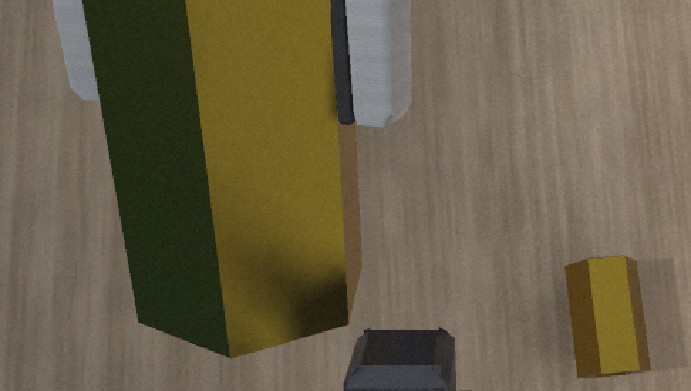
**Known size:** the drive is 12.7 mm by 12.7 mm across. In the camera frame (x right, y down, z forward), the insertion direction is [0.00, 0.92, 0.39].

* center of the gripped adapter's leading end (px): (256, 293)
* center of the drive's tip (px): (400, 347)
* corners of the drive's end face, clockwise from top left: (364, 326), (445, 326), (439, 368), (351, 369)
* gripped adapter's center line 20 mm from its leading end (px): (242, 157)
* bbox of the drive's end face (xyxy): [351, 326, 445, 369]
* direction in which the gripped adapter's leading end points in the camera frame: [-0.04, 0.89, 0.46]
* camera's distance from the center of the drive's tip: 12.2 cm
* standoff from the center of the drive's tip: 1 mm
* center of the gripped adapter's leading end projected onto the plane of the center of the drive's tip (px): (258, 303)
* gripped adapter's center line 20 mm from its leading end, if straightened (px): (239, 152)
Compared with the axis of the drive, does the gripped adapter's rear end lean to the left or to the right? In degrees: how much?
1 degree right
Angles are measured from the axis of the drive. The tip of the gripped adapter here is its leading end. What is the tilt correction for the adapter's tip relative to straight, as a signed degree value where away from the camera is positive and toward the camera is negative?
-5°
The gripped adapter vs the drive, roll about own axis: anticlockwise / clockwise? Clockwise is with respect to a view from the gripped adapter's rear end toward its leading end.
anticlockwise
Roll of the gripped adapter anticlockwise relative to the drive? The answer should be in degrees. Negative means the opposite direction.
2
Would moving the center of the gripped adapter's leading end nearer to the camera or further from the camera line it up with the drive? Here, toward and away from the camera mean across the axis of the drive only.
nearer
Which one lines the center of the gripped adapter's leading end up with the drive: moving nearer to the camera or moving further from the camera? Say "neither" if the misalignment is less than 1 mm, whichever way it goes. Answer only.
nearer
